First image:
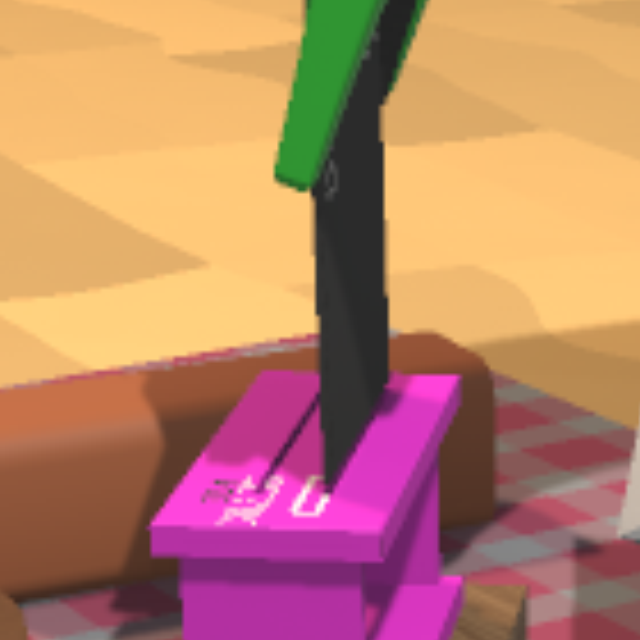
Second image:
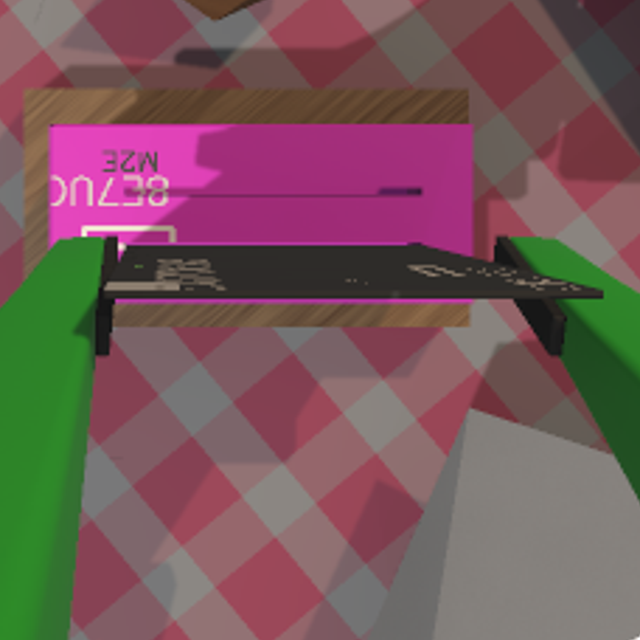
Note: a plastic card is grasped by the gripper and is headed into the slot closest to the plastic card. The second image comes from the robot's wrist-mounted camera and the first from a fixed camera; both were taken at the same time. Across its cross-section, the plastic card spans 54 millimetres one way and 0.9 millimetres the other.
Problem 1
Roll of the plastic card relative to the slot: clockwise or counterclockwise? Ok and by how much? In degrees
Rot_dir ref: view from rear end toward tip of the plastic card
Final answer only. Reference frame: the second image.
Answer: 0 degrees
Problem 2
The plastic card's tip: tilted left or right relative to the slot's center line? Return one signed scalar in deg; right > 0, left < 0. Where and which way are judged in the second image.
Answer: 0
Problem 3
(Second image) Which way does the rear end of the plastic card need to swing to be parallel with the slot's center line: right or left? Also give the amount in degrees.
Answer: 0 degrees
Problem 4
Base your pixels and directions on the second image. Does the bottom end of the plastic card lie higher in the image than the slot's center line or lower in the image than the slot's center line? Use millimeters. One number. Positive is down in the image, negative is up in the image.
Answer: 0.1
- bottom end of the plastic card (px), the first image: [358, 430]
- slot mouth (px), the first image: [358, 439]
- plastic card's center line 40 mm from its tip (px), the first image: [349, 164]
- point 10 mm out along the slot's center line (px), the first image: [356, 374]
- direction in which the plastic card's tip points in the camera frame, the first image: [0.02, 0.93, 0.36]
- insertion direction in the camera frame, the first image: [0.02, 0.93, 0.37]
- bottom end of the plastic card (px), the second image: [275, 247]
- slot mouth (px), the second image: [274, 246]
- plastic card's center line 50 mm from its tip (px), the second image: [310, 268]
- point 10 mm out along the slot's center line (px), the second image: [279, 249]
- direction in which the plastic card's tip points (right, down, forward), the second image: [-0.01, 0.01, 1.00]
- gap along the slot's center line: 1.4 mm
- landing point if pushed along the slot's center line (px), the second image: [274, 246]
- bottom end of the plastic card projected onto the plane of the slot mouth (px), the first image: [358, 439]
